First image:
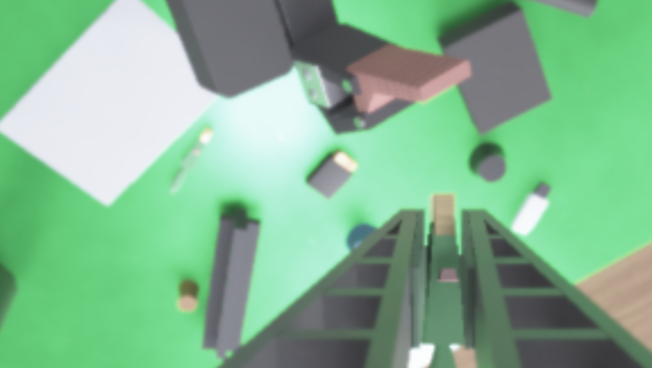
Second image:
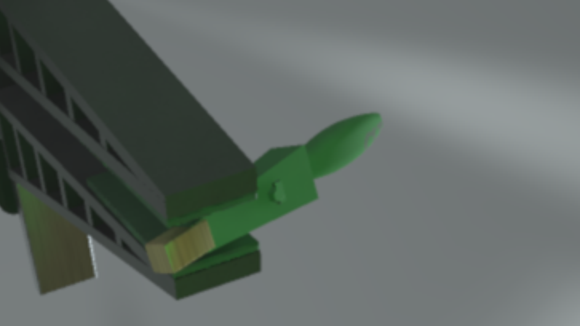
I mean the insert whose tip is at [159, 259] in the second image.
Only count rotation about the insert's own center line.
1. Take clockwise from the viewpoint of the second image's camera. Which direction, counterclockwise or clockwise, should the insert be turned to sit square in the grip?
clockwise
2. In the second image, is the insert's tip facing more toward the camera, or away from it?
toward
